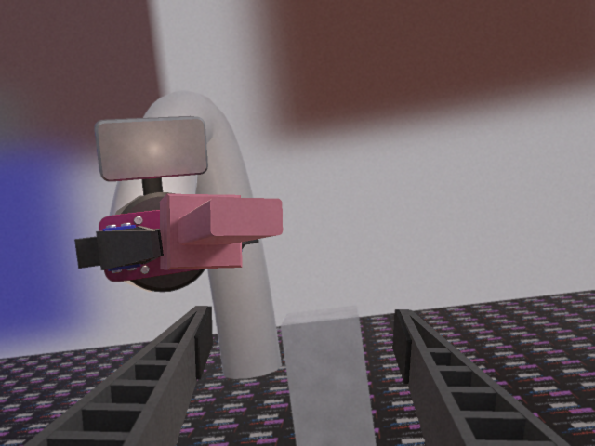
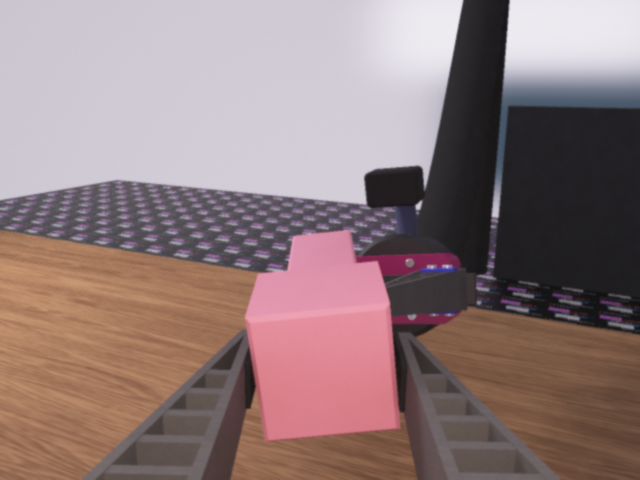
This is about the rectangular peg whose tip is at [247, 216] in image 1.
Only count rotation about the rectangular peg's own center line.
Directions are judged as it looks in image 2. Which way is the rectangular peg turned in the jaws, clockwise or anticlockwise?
Anticlockwise
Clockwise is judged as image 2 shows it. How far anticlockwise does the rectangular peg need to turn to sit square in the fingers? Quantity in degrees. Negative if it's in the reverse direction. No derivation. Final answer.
-7
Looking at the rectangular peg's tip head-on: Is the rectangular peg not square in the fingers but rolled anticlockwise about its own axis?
No
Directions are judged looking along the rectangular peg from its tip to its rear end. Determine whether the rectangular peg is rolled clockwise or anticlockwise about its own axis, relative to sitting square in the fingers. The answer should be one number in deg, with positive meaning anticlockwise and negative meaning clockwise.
-7
